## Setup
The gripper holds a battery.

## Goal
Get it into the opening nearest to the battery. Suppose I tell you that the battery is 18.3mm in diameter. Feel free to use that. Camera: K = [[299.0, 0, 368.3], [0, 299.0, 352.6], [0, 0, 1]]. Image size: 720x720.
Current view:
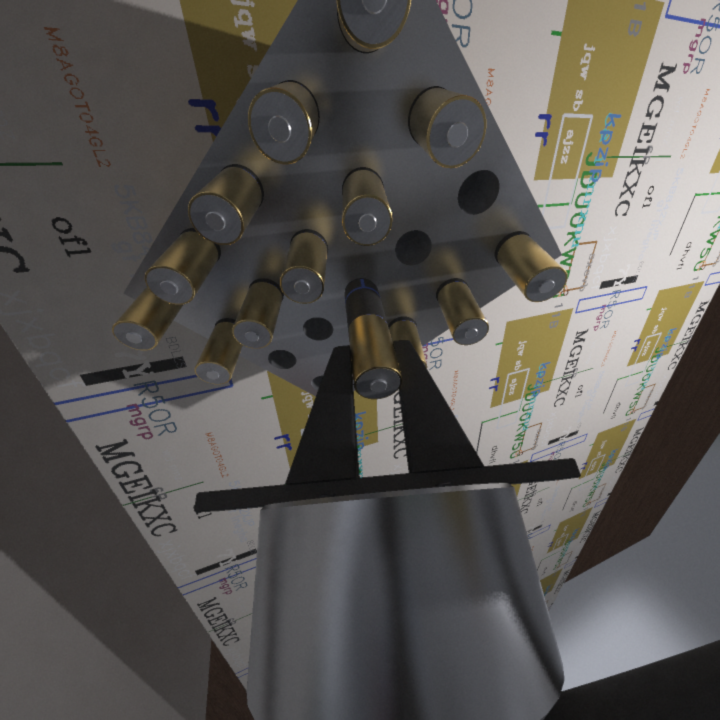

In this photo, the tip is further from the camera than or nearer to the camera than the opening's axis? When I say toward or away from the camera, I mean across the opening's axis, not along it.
Nearer
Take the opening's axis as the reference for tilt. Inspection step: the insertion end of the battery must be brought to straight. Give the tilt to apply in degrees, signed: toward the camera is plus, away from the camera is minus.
2.2°
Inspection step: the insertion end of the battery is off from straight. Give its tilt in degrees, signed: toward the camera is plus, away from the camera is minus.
-2.2°
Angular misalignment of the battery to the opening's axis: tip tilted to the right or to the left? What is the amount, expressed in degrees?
Left, 3.3 degrees
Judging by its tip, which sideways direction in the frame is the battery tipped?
Left
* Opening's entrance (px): (361, 292)
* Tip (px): (361, 294)
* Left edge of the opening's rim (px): (344, 294)
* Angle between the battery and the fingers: 21.1 degrees
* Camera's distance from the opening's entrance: 17.5 cm
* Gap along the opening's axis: 10.4 mm
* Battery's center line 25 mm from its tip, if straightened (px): (363, 323)
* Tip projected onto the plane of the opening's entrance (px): (360, 283)
